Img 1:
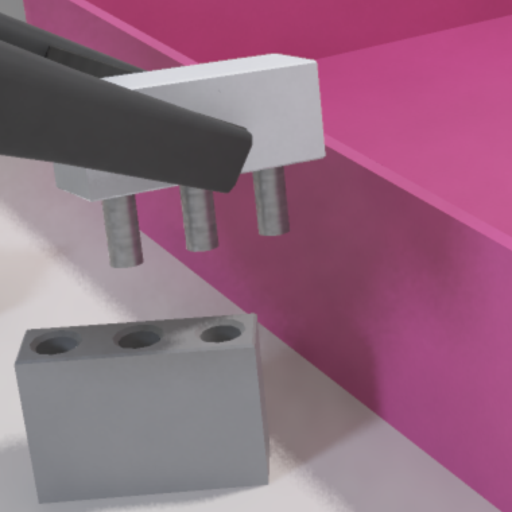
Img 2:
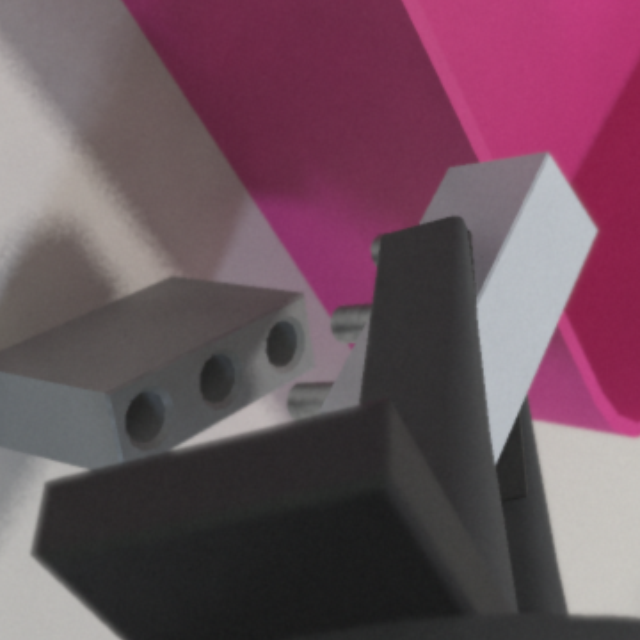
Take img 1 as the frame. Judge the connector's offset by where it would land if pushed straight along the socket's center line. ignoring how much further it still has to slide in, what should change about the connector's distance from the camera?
make it closer

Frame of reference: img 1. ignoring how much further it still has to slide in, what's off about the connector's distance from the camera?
it's too far

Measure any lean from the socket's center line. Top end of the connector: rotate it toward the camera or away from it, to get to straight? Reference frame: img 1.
Toward

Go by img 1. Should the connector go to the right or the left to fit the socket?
It should go to the left.

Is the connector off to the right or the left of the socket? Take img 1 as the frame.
It's off to the right.
